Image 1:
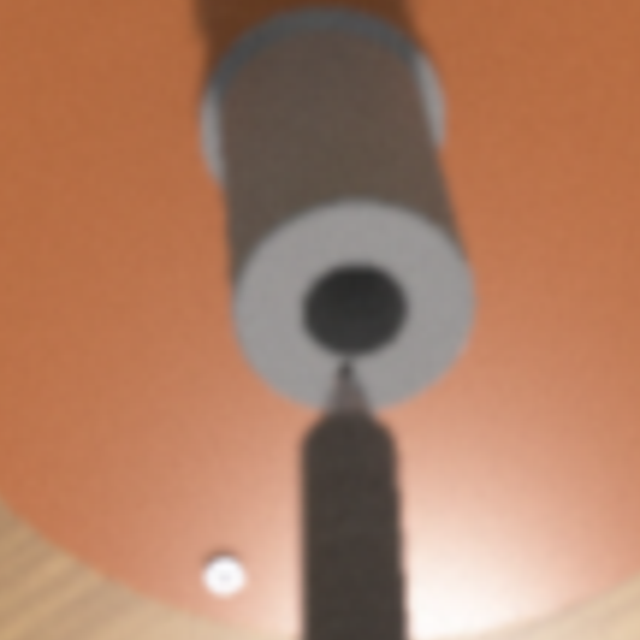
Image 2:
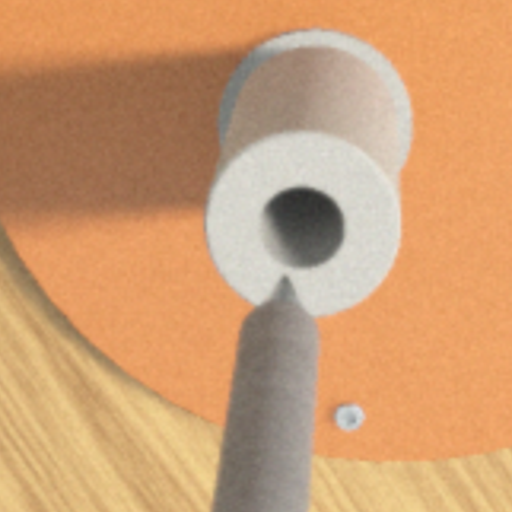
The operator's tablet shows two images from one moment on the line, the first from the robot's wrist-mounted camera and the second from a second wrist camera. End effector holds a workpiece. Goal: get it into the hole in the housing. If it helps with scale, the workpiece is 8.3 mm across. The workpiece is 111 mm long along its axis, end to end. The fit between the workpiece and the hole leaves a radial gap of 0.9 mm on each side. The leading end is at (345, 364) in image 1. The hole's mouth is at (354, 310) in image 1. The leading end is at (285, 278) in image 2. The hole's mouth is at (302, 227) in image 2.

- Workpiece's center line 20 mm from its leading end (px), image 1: (350, 489)
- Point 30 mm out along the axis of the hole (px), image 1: (385, 484)
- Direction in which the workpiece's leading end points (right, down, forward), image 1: [-0.08, -0.51, 0.86]
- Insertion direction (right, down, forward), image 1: [-0.14, -0.50, 0.85]
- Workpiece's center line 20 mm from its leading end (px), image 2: (276, 361)
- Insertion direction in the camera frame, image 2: [0.04, -0.39, 0.92]
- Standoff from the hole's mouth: 12 mm
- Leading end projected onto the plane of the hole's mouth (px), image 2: (291, 241)
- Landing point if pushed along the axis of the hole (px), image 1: (335, 300)
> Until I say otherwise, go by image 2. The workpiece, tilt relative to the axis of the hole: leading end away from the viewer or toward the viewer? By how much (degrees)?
3° toward
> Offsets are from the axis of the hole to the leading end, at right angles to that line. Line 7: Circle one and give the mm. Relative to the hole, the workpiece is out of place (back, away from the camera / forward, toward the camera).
Back, away from the camera, 2 mm
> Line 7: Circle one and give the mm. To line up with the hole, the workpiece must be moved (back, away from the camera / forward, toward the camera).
Forward, toward the camera, 2 mm
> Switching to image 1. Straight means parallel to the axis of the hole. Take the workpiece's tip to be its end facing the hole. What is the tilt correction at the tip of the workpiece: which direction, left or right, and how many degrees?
Left, 4°
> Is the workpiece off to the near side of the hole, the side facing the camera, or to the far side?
near
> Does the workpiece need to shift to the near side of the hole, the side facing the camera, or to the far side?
far
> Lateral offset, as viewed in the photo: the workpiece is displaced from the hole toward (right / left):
Left
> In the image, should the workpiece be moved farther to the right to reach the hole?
Yes
